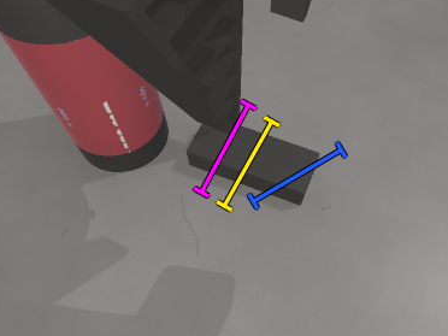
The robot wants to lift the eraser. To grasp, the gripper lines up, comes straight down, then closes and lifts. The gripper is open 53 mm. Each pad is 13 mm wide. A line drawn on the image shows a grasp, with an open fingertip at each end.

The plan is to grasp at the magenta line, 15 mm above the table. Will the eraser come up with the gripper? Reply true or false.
false
